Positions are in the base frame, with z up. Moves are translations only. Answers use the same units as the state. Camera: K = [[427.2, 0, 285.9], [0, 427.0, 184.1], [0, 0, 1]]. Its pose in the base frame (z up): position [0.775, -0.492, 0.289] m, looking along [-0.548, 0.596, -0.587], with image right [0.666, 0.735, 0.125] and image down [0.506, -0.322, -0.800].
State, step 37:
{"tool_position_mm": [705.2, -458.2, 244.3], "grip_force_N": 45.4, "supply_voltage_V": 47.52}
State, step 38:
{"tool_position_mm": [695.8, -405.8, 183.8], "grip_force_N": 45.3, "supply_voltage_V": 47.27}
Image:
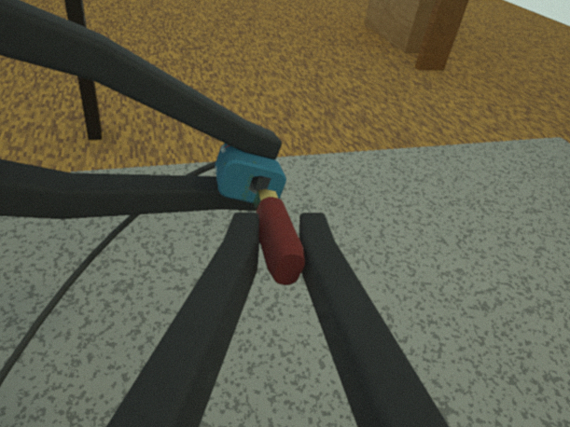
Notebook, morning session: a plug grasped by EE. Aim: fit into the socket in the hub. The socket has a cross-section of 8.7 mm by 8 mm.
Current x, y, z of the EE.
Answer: [695.8, -405.8, 183.8]

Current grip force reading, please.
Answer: 45.3 N

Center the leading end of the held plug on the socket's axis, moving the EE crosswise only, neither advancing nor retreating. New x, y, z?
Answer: [695.7, -405.8, 184.1]

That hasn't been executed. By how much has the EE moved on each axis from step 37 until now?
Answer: [-9.4, 52.4, -60.5]
